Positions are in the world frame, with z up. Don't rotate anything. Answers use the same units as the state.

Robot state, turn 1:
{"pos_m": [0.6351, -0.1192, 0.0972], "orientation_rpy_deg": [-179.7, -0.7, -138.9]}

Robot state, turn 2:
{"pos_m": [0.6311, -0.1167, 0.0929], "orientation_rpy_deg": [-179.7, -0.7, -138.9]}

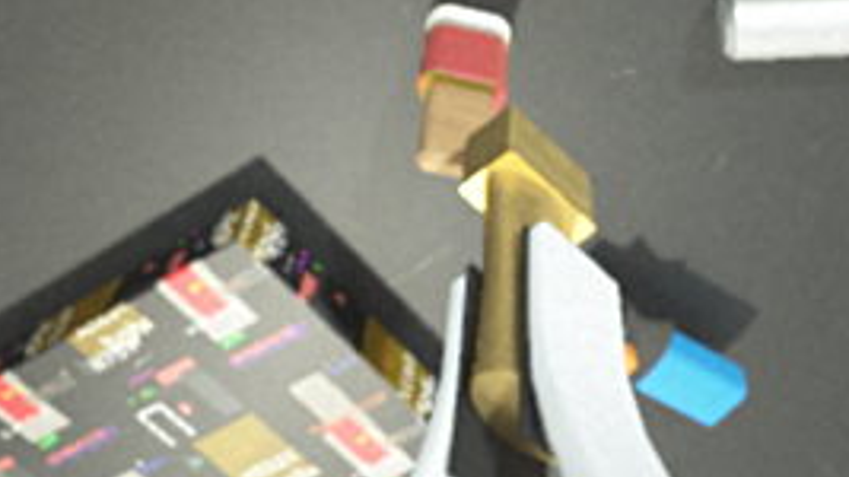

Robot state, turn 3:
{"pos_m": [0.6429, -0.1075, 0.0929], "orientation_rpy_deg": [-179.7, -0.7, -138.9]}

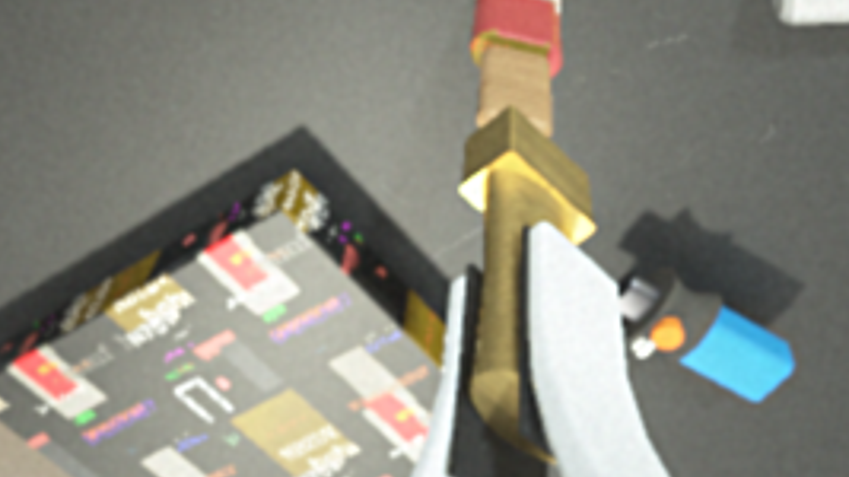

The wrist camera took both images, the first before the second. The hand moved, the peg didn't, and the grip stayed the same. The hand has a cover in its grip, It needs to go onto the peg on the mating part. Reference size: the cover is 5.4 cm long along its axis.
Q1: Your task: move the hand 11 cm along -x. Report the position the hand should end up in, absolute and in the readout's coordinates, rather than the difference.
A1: [0.5329, -0.1075, 0.0929]
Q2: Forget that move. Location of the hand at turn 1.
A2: [0.6351, -0.1192, 0.0972]
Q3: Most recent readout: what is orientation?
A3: [-179.7, -0.7, -138.9]
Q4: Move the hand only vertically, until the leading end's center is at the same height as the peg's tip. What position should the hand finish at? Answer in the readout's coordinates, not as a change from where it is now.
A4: [0.6429, -0.1075, 0.0829]
